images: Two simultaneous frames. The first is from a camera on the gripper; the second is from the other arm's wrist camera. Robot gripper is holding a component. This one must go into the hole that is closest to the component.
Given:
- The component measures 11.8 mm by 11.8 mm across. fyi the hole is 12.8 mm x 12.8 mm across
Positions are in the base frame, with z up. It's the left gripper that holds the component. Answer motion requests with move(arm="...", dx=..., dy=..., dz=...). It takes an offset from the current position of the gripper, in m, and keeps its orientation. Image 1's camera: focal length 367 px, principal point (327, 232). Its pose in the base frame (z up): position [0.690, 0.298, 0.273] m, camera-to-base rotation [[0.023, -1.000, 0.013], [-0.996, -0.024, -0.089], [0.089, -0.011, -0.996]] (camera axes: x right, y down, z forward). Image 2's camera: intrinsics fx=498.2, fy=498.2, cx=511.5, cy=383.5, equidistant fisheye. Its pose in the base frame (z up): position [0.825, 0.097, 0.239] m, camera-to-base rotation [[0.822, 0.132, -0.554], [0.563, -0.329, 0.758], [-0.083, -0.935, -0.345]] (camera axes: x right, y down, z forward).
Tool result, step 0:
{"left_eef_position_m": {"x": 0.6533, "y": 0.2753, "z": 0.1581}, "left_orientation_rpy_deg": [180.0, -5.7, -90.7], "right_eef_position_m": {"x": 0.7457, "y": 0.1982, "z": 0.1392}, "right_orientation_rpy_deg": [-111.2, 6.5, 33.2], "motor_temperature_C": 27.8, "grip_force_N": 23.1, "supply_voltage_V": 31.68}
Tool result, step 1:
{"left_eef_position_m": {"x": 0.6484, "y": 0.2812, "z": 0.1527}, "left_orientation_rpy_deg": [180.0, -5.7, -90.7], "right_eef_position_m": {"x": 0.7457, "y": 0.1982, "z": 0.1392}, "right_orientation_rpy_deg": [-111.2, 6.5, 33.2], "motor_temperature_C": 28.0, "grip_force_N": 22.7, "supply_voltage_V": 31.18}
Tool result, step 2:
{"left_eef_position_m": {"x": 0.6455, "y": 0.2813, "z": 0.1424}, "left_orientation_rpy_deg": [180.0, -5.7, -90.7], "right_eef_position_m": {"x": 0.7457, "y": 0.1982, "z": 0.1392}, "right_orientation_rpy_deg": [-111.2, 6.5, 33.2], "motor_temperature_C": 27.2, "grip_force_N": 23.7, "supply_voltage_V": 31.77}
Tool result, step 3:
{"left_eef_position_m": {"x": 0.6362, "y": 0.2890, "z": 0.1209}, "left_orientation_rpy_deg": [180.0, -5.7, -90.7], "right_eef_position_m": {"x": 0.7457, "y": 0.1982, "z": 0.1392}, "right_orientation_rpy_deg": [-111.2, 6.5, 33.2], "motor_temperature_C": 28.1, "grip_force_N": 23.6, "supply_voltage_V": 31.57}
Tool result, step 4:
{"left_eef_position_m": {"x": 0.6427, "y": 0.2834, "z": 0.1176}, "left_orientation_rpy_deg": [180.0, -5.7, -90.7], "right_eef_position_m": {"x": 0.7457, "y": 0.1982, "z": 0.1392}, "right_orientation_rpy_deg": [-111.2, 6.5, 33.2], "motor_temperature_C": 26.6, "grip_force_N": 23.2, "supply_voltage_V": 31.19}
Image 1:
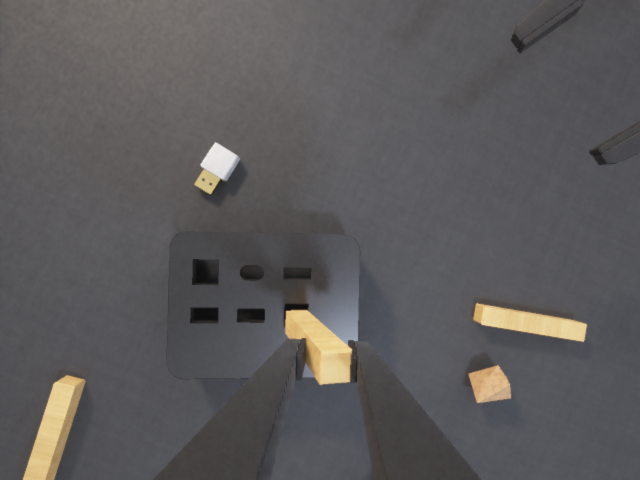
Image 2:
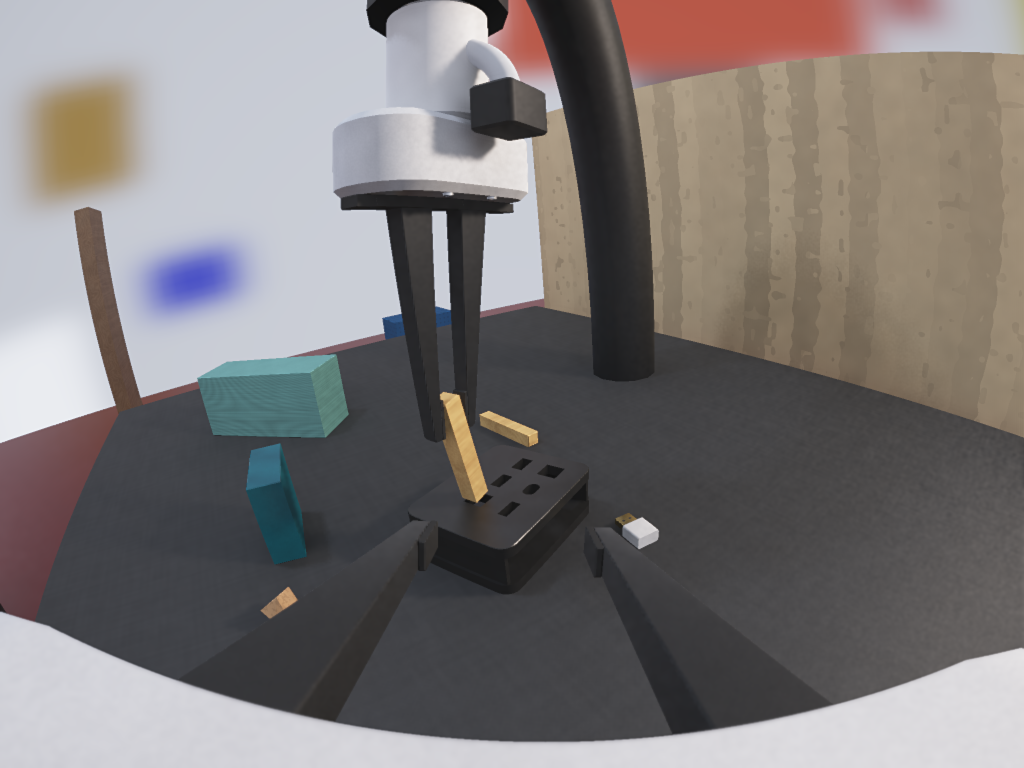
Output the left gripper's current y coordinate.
0.2834

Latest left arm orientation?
[180.0, -5.7, -90.7]
